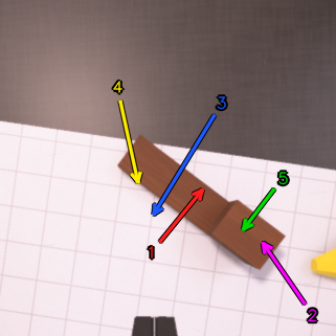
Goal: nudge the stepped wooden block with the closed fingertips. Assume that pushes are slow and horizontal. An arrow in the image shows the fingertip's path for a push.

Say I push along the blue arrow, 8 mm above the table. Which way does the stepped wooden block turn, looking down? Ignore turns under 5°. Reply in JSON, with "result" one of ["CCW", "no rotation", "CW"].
{"result": "CCW"}
